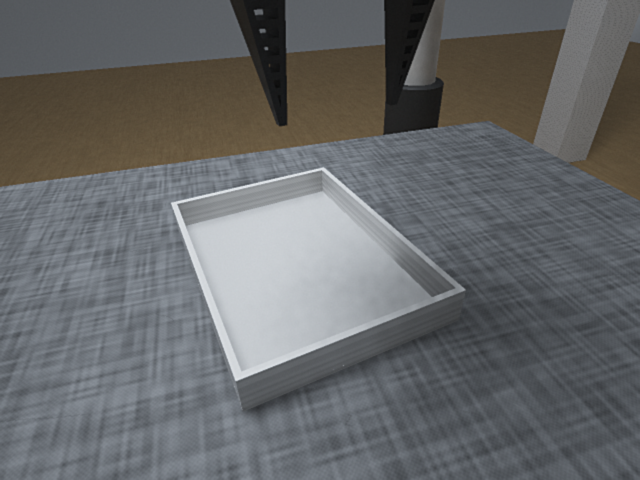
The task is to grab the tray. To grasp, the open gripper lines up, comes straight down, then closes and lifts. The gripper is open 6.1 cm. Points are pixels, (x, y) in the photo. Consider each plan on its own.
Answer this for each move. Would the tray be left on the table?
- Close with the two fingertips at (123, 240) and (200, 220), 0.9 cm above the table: No.
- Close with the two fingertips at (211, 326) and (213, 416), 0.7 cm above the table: Yes.
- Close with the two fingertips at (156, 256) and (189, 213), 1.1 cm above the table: Yes.
